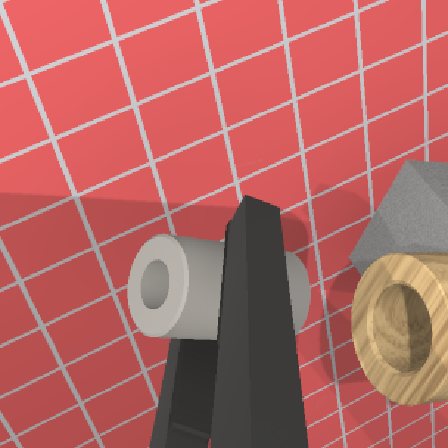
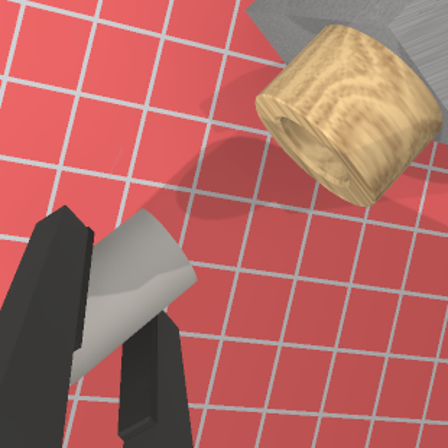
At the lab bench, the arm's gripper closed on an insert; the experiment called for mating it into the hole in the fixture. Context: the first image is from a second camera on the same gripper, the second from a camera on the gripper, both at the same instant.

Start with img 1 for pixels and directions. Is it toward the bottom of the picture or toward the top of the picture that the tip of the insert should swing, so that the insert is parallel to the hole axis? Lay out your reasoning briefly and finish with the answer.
Tip at [278, 295]
30 mm back along its center line: [157, 284]
If it were straight, that would be at [145, 301]
The difference has a component of 15.3 px toward the top of the picture
At about 5.9 px/mm, that's 15.3 / 5.9 = 2.6 mm
Its rear end leans asin(2.6 / 30) = 5° that way, so its tip points toward the bottom of the picture
Answer: Up

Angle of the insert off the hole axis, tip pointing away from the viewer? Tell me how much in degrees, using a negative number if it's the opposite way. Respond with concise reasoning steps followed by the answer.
Tip at [278, 295]
30 mm back along its center line: [157, 284]
If it were straight, that would be at [145, 301]
The difference has a component of 10.4 px toward the viewer
At about 2.82 px/mm, that's 10.4 / 2.82 = 3.7 mm
Its rear end leans asin(3.7 / 30) = 7° that way, so its tip points away from the viewer
Answer: 7
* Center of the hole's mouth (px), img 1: [398, 327]
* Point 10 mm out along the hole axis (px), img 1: [364, 330]
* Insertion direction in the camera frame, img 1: [0.81, 0.15, 0.57]
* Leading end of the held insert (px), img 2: [168, 245]
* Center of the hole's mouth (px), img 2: [311, 152]
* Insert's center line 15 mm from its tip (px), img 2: [107, 294]
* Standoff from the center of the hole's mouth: 33.7 mm
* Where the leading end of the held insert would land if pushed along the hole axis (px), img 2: [282, 125]
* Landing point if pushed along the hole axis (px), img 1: [400, 290]

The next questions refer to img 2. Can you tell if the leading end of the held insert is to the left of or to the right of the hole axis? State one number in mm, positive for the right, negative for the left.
-7.8
